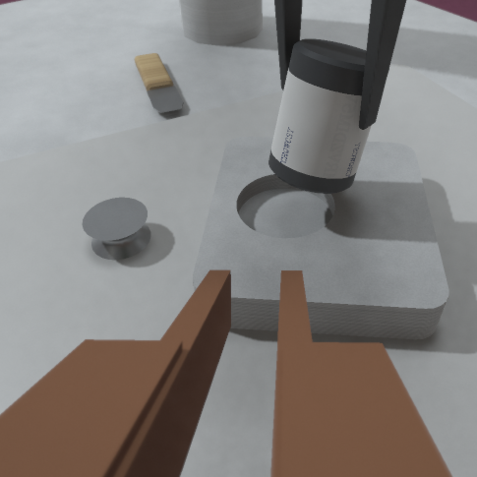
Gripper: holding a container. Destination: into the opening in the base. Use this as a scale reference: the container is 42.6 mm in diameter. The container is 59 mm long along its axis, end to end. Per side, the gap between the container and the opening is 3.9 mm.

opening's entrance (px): (285, 203)
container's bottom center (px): (310, 173)
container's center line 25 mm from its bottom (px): (322, 126)
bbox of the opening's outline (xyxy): [236, 173, 334, 238]
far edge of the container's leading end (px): (308, 158)
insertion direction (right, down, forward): [0.00, 0.74, 0.67]
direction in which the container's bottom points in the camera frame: [-0.20, 0.84, 0.50]
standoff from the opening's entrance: 17.4 mm
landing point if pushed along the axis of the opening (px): (308, 200)
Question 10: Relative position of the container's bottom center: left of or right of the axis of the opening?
right
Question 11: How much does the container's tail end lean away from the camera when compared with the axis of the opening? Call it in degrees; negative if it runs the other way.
12
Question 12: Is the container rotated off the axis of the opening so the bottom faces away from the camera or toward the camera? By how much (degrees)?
12° toward
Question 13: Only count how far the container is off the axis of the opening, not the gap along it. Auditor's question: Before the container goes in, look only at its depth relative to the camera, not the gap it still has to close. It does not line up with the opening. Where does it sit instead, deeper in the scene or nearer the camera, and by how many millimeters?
Deeper in the scene, 2.9 mm
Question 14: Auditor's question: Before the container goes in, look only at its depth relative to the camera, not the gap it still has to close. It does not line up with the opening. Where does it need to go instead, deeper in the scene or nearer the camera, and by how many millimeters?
Nearer the camera, 2.9 mm
